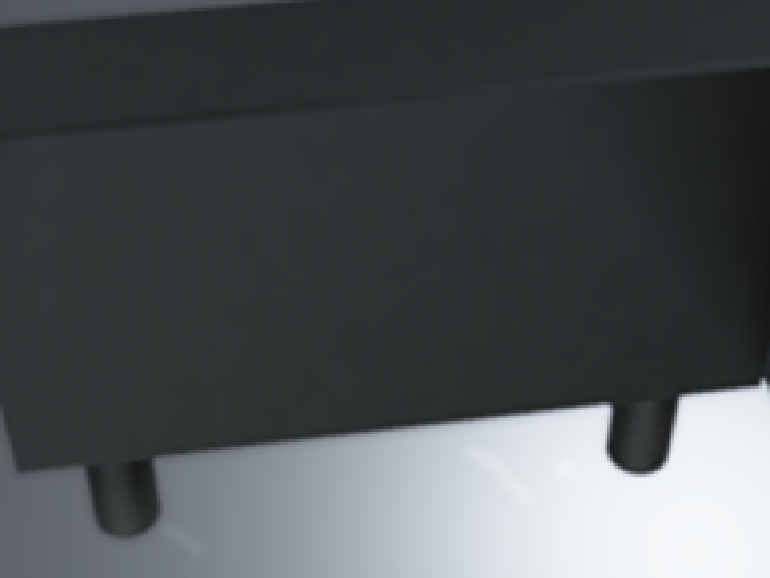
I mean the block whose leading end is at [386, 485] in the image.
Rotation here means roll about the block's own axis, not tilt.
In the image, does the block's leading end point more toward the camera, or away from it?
away

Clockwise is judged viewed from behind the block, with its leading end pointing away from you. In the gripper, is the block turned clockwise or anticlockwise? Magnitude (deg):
8.4° anticlockwise

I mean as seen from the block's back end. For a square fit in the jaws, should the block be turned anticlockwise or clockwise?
clockwise
